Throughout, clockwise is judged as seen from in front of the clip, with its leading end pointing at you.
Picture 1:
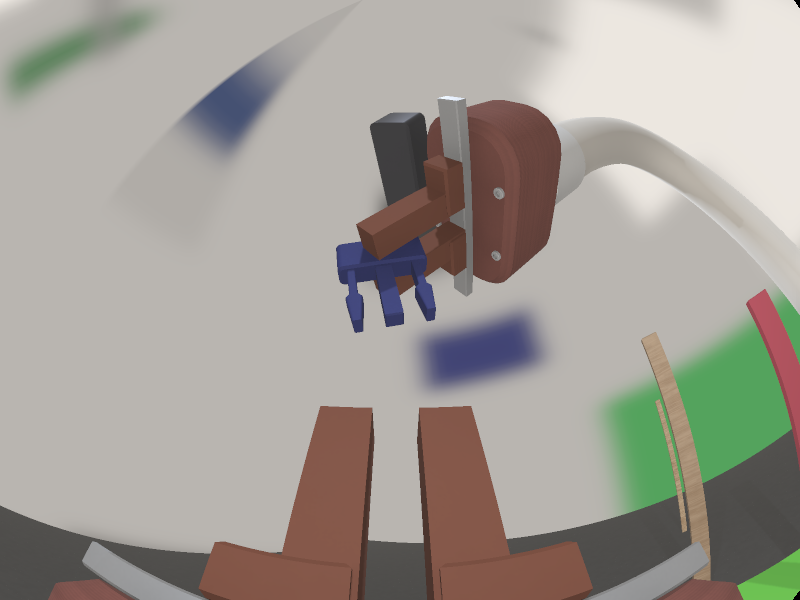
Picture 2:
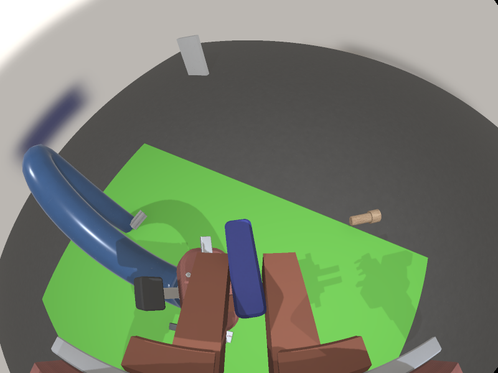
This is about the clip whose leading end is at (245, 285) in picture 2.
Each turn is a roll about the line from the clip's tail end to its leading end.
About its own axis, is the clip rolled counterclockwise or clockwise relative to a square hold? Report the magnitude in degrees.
Clockwise, 8°
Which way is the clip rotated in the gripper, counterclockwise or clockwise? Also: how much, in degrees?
Clockwise, 8°
